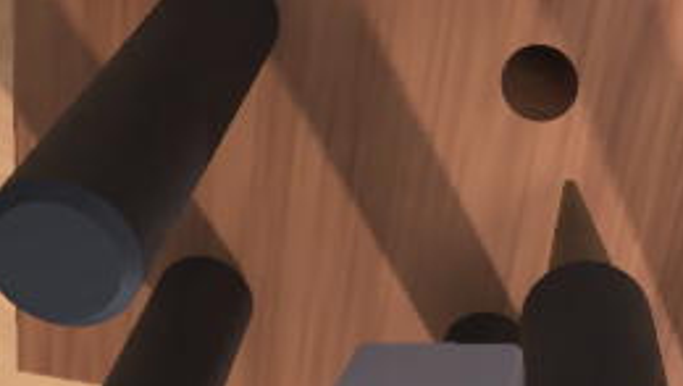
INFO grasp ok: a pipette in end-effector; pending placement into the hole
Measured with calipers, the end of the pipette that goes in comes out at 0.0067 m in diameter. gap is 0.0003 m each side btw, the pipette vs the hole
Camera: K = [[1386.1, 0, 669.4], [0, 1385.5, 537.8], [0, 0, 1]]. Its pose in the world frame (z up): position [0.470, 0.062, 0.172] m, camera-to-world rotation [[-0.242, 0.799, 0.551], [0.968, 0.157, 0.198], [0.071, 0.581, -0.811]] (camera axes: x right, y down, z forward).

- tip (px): (570, 186)
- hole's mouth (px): (539, 83)
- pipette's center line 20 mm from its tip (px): (579, 263)
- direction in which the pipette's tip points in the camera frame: [-0.10, -0.52, 0.85]
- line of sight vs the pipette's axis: 17 degrees
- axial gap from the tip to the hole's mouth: 11 mm
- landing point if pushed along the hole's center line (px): (568, 145)
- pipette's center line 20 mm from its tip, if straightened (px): (573, 280)
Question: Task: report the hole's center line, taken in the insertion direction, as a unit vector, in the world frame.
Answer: [0.00, 0.00, -1.00]
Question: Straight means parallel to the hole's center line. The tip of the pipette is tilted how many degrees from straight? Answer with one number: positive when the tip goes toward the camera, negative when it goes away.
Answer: -4°
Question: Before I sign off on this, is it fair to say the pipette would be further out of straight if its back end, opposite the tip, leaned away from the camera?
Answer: No
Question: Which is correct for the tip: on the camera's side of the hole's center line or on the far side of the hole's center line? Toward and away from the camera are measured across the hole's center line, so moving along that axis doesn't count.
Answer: far side
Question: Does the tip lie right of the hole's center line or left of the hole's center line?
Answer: right
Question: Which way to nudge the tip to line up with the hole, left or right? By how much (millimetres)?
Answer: 3 mm left
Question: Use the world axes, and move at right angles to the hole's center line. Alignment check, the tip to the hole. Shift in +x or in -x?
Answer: -x
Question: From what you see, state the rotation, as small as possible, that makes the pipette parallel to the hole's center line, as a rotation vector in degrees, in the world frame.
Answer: [0, 4, 0]
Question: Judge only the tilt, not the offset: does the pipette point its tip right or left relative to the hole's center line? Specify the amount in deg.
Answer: 1 degree left
